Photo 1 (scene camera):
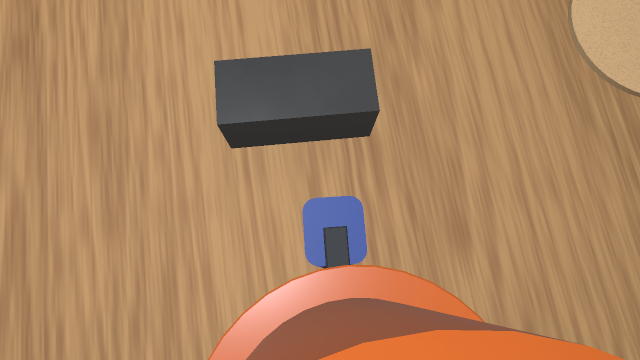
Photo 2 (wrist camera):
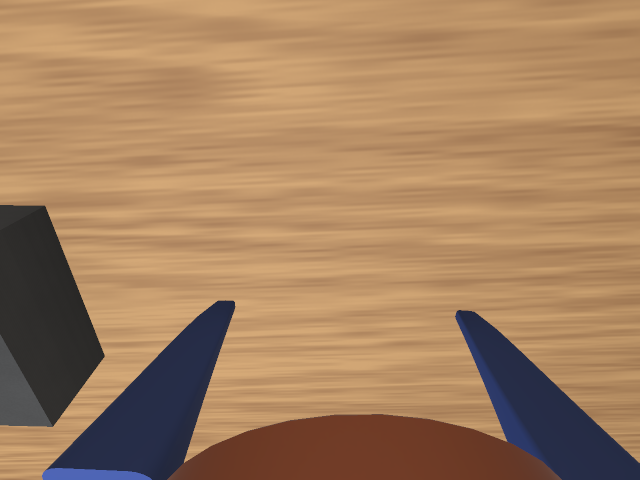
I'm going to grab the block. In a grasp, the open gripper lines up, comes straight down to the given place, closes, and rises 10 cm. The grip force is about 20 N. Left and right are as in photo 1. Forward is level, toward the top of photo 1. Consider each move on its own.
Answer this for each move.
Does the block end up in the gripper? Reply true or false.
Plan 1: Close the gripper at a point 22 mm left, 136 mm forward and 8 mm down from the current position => true
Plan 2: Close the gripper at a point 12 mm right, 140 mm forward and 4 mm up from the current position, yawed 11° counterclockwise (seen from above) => true
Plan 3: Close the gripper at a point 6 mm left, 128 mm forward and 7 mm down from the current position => true
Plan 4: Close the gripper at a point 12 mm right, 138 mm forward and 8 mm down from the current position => true
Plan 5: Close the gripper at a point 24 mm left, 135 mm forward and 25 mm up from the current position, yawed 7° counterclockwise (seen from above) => false
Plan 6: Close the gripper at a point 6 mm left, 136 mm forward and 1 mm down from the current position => true
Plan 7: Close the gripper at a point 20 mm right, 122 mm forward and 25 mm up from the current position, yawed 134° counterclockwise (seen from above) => false
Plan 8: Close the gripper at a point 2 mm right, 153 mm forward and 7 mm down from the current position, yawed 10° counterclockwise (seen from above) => true
